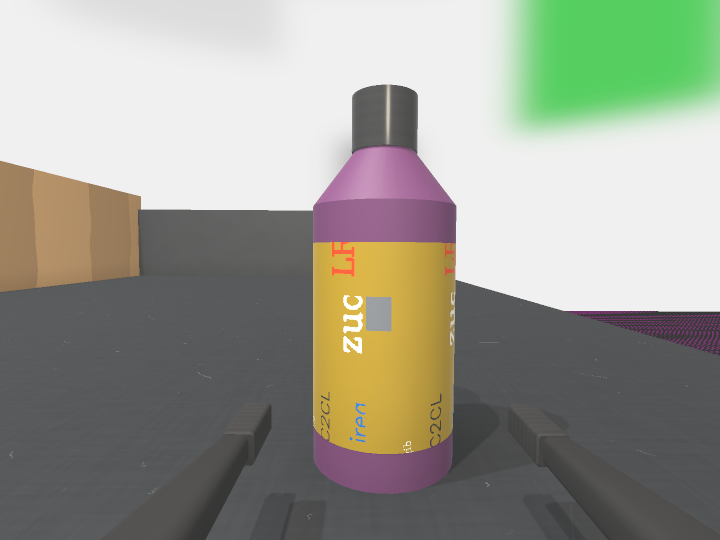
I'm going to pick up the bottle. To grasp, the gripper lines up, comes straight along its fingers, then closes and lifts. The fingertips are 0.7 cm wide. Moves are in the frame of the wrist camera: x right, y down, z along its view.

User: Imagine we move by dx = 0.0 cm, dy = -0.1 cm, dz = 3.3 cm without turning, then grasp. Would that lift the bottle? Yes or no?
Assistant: Yes
